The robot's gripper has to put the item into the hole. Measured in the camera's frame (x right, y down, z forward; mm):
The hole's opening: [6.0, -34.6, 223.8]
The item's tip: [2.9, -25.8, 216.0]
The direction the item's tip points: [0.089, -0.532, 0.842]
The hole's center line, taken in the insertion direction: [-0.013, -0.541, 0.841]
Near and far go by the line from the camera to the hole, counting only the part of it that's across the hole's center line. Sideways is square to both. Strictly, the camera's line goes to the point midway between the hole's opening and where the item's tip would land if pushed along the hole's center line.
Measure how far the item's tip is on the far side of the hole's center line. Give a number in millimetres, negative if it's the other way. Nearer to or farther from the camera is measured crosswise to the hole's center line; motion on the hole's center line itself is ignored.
+2.9
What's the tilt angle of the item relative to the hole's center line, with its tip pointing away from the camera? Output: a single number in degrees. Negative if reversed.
+1
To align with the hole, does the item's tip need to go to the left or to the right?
Right
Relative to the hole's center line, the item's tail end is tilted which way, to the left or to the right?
Left
